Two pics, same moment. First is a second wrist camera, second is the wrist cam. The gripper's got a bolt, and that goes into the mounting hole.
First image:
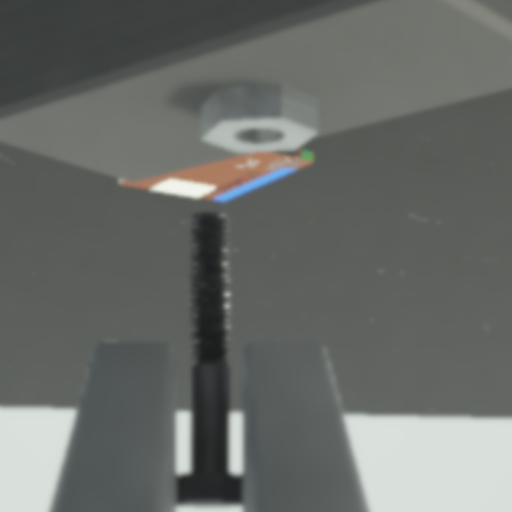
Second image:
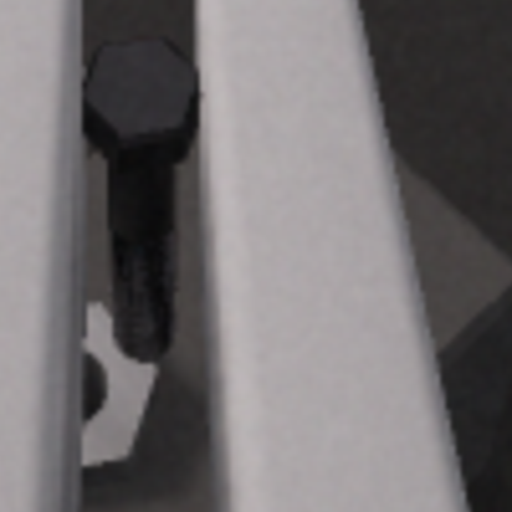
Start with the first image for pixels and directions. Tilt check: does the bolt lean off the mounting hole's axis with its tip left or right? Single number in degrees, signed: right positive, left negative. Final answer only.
0
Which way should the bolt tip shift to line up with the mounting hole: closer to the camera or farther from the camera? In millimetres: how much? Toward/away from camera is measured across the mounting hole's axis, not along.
Farther, 1 mm
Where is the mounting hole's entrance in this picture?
[259, 136]
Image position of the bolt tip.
[210, 216]
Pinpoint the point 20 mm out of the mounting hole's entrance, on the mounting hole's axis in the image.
[260, 331]
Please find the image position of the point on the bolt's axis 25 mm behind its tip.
[209, 471]
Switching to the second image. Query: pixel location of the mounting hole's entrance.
[68, 386]
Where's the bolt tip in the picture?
[143, 333]
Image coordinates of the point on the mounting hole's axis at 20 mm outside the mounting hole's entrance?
[57, 236]
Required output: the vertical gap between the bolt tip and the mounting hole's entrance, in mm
9 mm
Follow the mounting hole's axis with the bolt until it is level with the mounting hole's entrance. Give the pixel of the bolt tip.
[144, 393]
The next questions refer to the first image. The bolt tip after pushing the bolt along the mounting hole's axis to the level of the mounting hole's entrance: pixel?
[210, 134]
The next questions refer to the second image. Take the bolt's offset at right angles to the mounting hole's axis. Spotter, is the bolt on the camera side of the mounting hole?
Yes
